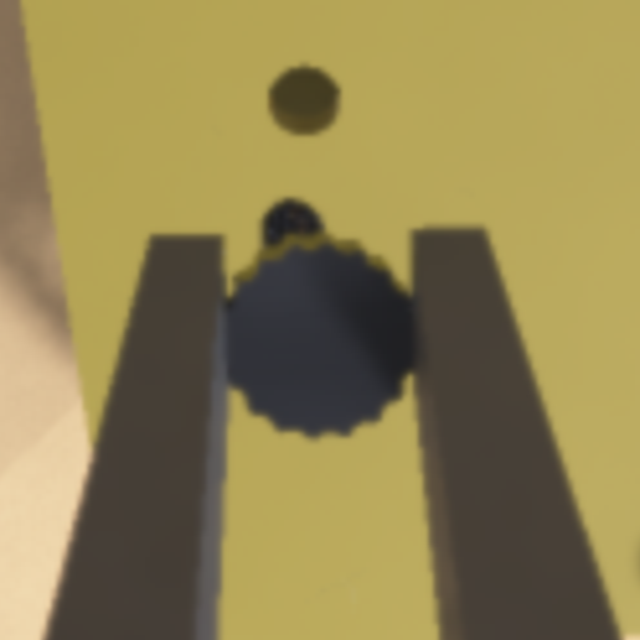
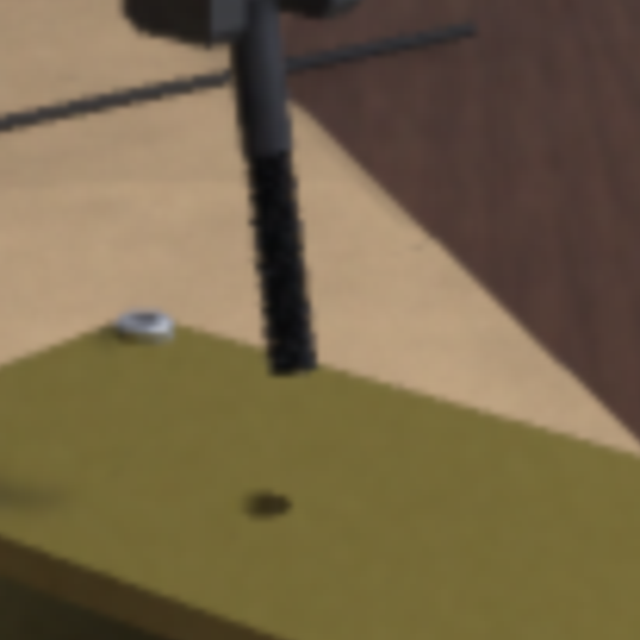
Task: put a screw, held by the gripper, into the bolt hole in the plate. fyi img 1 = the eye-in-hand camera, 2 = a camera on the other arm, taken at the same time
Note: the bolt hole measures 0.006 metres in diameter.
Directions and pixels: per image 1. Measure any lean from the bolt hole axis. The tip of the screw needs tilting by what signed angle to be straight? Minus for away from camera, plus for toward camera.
+14°
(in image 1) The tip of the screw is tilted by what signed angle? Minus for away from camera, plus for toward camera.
-14°
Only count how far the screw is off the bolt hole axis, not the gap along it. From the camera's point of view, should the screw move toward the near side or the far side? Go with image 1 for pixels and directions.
Toward the near side.
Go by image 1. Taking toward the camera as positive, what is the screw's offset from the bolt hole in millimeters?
-4.6 mm
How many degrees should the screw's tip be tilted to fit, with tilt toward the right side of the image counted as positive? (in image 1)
3°
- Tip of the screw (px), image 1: (291, 229)
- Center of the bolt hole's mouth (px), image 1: (304, 101)
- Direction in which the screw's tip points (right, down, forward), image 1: [0.02, -0.16, 0.99]
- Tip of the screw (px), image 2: (293, 371)
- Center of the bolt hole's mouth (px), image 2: (260, 504)
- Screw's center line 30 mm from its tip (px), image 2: (254, 40)
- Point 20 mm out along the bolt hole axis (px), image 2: (266, 303)
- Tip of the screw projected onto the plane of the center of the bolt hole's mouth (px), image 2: (288, 522)
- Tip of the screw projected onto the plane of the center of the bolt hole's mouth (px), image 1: (291, 154)
